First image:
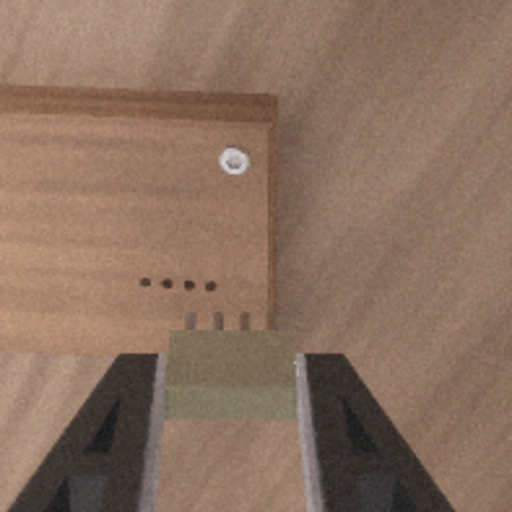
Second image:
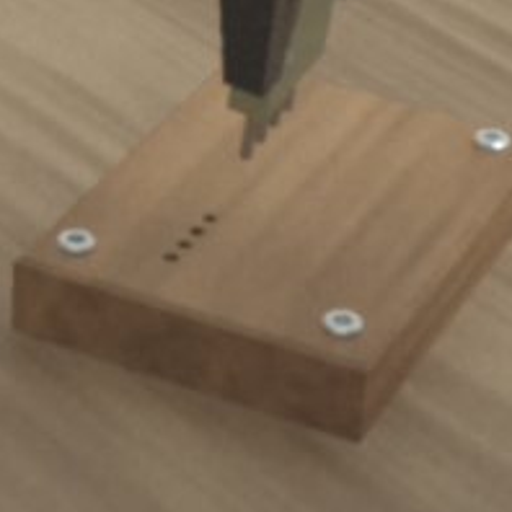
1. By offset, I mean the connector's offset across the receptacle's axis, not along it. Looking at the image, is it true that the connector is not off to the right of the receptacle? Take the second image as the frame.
No

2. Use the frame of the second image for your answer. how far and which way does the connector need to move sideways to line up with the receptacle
7.6 mm left

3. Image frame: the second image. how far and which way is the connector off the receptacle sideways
7.6 mm right

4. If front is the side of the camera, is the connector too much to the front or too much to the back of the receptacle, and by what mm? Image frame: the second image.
Too much to the front, 15.4 mm.

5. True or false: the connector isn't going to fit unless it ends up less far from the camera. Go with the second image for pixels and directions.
False

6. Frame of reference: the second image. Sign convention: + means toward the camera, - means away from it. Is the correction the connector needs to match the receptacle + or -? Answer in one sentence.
The correction is -.

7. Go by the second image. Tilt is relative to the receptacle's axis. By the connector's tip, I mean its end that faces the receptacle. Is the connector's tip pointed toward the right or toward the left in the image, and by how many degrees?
Toward the left, 4°

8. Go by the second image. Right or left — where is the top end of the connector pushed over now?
It is pushed over to the right.

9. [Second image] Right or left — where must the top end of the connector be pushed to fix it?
It must be pushed to the left.

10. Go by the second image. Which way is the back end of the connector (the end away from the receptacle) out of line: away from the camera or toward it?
Toward it

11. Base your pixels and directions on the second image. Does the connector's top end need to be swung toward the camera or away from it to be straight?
The top end needs to be swung away from the camera.

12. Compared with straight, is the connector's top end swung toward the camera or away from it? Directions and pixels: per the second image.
The top end is swung toward the camera.
